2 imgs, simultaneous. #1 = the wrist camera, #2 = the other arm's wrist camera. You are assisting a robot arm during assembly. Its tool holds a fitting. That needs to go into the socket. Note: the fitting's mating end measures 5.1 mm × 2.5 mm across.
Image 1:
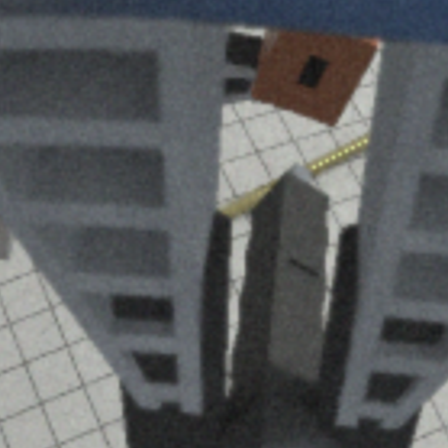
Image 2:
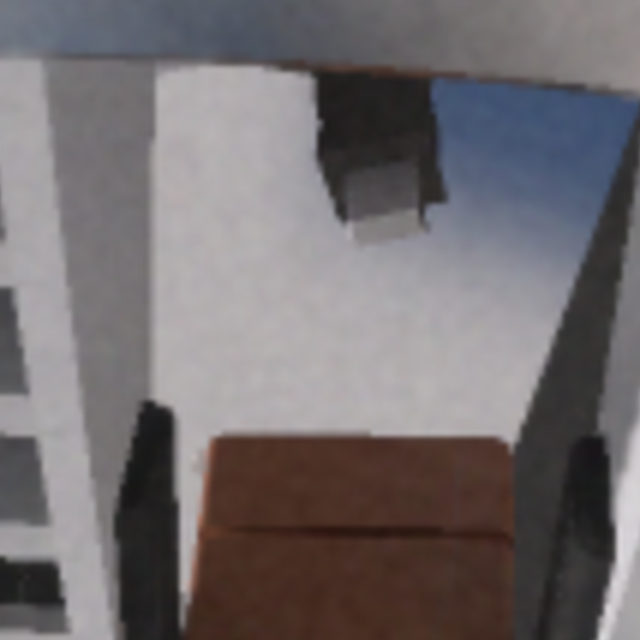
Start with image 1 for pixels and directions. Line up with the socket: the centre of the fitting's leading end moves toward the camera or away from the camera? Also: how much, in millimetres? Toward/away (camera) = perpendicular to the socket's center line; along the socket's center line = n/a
Toward, 0.2 mm
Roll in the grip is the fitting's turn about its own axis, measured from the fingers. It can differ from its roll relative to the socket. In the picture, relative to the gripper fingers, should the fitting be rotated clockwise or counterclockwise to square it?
It should be rotated counterclockwise.
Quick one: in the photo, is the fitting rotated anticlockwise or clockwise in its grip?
It's rotated clockwise in its grip.
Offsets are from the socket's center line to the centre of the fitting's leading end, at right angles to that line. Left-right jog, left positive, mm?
-0.8 mm
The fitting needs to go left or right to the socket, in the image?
Right
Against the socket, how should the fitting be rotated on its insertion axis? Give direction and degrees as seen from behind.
Anticlockwise 13.1°
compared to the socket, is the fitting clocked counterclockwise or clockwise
clockwise
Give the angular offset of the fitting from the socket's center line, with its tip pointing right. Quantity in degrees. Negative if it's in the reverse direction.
-1.4
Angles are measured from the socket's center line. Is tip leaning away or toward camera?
away
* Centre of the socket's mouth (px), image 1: (312, 72)
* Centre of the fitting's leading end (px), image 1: (292, 178)
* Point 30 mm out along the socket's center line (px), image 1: (296, 197)
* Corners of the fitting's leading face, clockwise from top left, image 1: (295, 161), (311, 170), (289, 195), (273, 186)
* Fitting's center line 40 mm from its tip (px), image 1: (272, 408)
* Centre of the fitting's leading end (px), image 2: (387, 228)
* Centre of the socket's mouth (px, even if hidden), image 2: (363, 518)
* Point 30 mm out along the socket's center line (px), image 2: (383, 201)
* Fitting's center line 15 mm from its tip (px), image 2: (377, 105)
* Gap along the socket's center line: 26.0 mm
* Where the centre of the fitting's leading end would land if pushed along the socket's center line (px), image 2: (369, 510)
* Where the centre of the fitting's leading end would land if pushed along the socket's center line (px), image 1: (307, 72)
